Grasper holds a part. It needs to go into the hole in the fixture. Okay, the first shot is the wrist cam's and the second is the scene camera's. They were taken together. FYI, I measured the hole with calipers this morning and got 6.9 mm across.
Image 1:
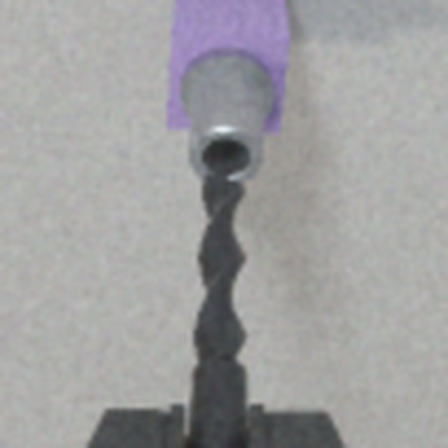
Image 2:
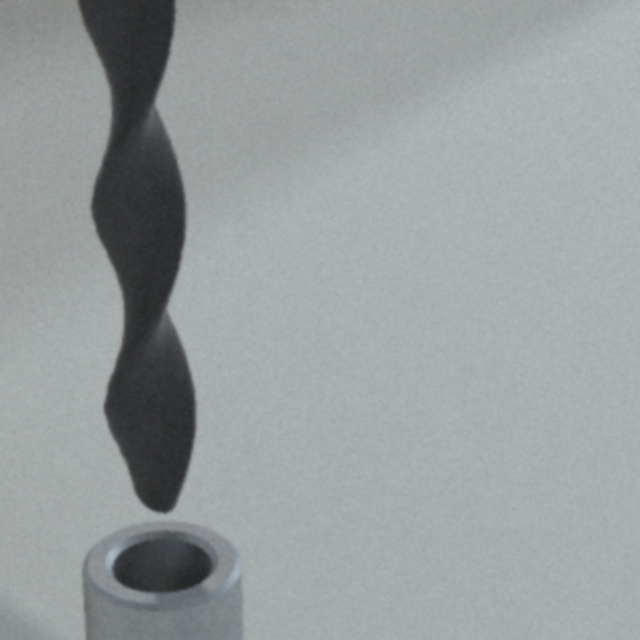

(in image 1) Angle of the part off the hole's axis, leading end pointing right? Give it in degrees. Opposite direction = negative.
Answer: 0.4
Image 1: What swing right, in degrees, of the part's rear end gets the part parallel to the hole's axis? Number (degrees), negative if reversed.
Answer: 0.4
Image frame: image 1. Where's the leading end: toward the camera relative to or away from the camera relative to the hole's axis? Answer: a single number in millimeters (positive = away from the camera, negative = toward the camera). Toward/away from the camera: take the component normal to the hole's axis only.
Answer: 0
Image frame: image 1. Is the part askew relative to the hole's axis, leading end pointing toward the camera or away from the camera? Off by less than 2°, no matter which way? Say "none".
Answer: none
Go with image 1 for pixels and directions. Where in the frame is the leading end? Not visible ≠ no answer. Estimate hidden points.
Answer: x=224, y=182
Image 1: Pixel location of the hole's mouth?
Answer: x=226, y=159
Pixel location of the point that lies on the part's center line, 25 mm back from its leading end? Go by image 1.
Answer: x=221, y=295
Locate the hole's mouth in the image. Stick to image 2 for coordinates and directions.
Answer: x=162, y=561
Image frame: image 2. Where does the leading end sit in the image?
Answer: x=155, y=489
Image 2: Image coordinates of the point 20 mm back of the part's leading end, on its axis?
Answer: x=140, y=235
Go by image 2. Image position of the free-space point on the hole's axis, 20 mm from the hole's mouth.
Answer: x=151, y=313
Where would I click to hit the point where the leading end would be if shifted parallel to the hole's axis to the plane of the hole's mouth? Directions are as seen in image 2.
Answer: x=158, y=561
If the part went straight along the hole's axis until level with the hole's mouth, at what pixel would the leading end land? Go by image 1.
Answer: x=225, y=160
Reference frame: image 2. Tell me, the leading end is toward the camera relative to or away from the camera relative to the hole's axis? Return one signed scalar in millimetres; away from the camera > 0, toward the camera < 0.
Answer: 0
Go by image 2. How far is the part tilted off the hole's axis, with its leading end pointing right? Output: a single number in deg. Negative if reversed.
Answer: 0.7
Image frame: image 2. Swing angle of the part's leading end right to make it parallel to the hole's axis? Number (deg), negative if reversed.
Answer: -0.7
